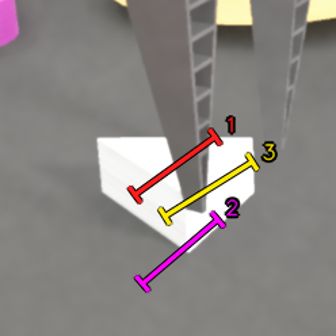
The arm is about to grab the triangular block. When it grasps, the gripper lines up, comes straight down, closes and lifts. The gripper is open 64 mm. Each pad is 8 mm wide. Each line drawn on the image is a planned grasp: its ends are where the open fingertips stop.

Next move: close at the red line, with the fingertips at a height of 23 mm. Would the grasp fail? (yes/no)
no
